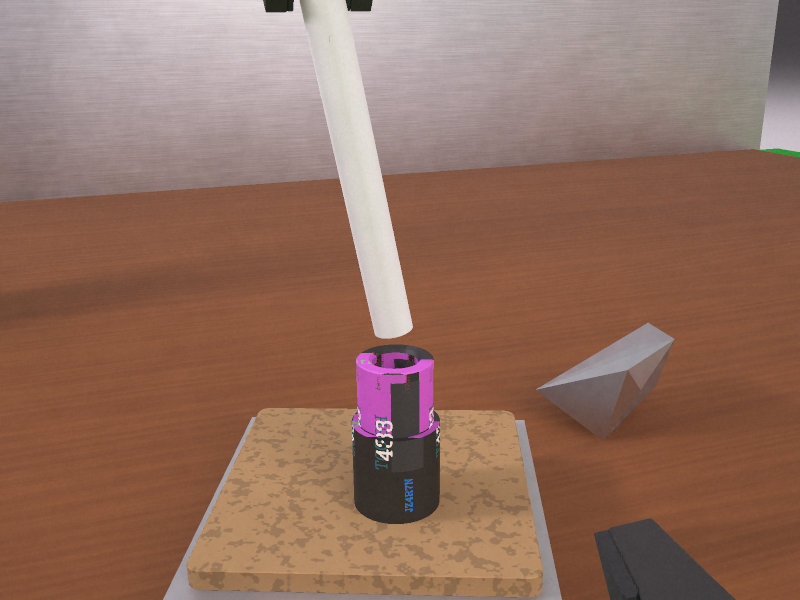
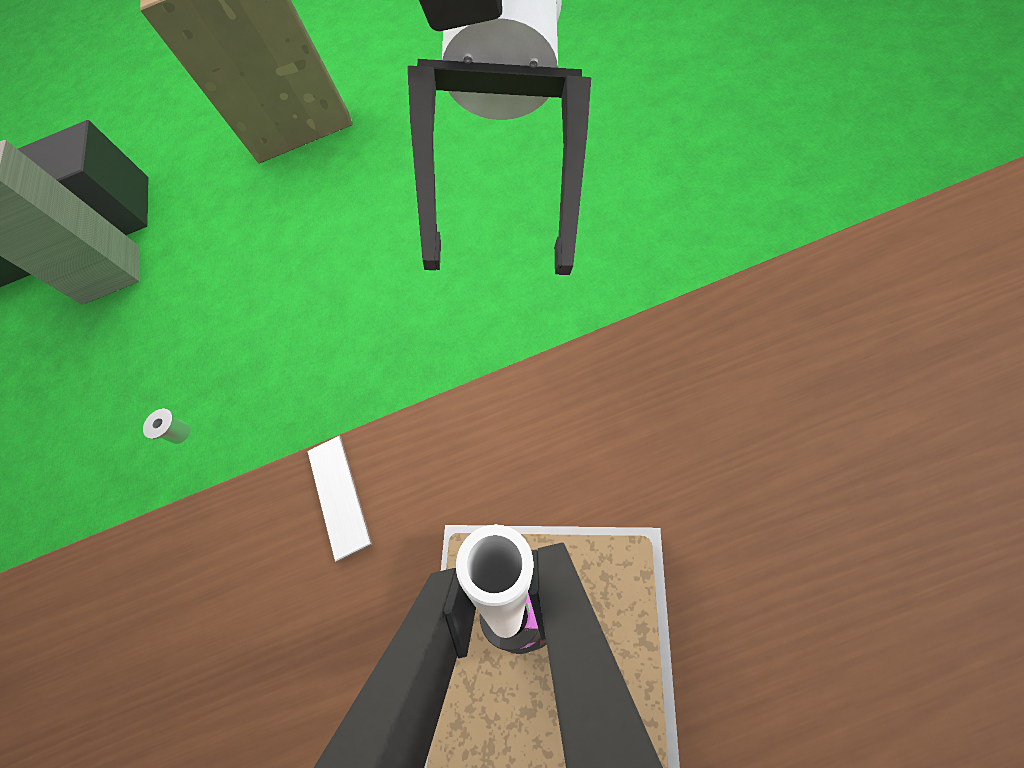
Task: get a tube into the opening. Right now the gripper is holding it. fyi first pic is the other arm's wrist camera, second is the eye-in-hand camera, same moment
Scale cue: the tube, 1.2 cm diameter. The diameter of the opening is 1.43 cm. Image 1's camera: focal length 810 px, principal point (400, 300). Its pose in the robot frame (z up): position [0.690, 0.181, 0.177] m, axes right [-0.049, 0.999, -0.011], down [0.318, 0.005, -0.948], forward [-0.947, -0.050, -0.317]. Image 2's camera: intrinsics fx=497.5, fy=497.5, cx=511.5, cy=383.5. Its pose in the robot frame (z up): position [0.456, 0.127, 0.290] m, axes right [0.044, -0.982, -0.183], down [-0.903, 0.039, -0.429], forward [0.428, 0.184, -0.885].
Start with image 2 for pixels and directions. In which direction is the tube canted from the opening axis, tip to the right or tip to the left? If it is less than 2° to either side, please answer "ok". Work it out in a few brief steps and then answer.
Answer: Tip at (505, 619)
50 mm back along its center line: (503, 607)
If it were straight, that would be at (471, 618)
The difference has a component of 30.9 px to the right
At about 3.42 px/mm, that's 30.9 / 3.42 = 9.0 mm
Its rear end leans asin(9.0 / 50) = 10° that way, so its tip points to the left
Answer: Left
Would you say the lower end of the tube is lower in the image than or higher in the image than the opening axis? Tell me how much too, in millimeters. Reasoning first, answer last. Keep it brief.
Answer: Tip at (505, 619), opening at (509, 615)
Gap along the axis ≈ 8.8 mm
Pushed straight in, it lands at (510, 620)
Its miss has a component of 4.2 px toward the bottom of the picture
Scale that way ≈ 2.84 px/mm
Offset = 4.2 / 2.84 = 1.5 mm
Answer: Lower, 1.5 mm
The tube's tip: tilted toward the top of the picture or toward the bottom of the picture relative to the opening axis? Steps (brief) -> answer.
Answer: Tip at (505, 619)
50 mm back along its center line: (503, 607)
If it were straight, that would be at (471, 618)
The difference has a component of 10.6 px toward the top of the picture
At about 3.87 px/mm, that's 10.6 / 3.87 = 2.7 mm
Its rear end leans asin(2.7 / 50) = 3° that way, so its tip points toward the bottom of the picture
Answer: Down
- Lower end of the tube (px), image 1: (393, 329)
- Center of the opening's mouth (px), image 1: (394, 358)
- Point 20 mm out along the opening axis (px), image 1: (394, 297)
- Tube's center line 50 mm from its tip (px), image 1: (359, 172)
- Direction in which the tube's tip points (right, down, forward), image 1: [0.19, 0.91, 0.36]
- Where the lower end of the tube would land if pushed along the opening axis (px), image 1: (394, 356)
